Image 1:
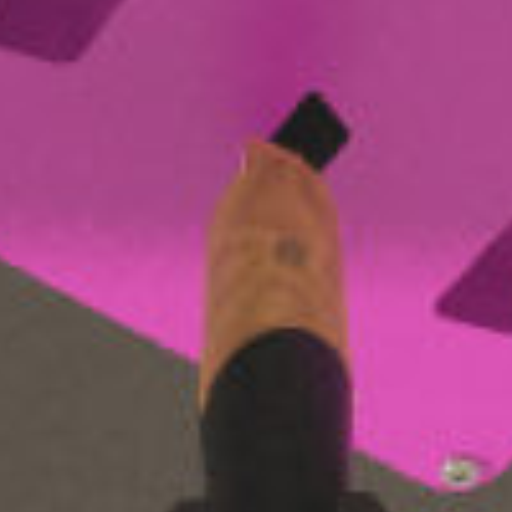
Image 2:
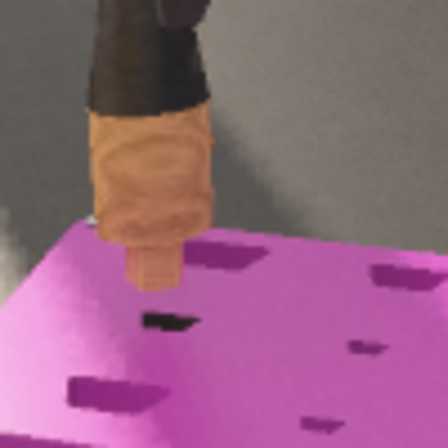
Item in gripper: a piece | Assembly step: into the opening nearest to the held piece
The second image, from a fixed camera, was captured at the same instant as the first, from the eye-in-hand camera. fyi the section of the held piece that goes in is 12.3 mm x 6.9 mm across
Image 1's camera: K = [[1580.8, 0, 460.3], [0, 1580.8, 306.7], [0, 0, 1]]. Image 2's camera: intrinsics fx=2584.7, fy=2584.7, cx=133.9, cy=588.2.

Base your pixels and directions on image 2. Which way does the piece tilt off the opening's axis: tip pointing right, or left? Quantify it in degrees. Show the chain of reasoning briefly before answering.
Tip at (157, 282)
50 mm back along its center line: (146, 58)
If it were straight, that would be at (150, 52)
The difference has a component of 4.9 px left
At about 5.09 px/mm, that's 4.9 / 5.09 = 1.0 mm
Its rear end leans asin(1.0 / 50) = 1° that way, so its tip points right
So: right, 1 degree
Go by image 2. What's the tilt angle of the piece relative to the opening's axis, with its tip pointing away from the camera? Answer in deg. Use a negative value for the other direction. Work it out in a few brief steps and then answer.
If it were straight, the piece would be seen about 64° from end-on
It's seen about 61° from end-on
Its rear end leans 64 - 61 = 3° towards the camera, so its tip points away from the camera
So: +3
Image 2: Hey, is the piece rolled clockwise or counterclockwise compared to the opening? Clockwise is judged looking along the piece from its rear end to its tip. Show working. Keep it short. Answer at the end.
Across its tip, its midline runs from (130, 285) to (184, 279)
Matched to the opening, that would run from (131, 279) to (183, 286)
So it's rolled about 28° counterclockwise
So: counterclockwise
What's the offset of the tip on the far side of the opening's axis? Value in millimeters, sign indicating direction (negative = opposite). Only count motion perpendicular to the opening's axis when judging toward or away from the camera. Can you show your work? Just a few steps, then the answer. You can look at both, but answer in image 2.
Image 2: tip at (157, 282), opening at (166, 322)
Image 1: tip at (270, 181), opening at (305, 144)
Let g be the gap along the axis, d the offset away from image 2's camera, and s the offset to the right in image 2
s ≈ -1.7 mm
In image 2 it looks 8.2 mm out along the axis: 0.89 g + 0.45 d = 8.2
In image 1 it looks -3.9 mm across the axis (right is positive): -0.97 d + 0.25 s = -3.9
Solving: g = 7.4 mm, d = 3.6 mm
So: +3.6
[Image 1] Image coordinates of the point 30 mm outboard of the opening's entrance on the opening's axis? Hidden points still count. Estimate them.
(301, 295)
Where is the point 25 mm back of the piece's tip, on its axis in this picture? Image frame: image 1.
(274, 320)
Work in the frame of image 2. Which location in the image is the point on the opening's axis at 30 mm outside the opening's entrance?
(163, 188)
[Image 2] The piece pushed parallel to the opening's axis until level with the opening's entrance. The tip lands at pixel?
(158, 314)
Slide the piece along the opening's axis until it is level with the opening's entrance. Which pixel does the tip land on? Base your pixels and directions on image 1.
(272, 148)
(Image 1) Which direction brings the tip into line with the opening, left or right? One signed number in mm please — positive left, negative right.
-3.9
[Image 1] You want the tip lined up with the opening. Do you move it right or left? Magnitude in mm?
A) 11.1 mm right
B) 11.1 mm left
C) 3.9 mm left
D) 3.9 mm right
D
